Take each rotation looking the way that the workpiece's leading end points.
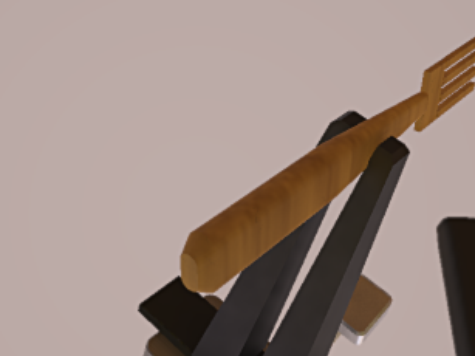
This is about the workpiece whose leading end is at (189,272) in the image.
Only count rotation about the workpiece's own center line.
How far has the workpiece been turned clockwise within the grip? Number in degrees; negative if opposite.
17.4
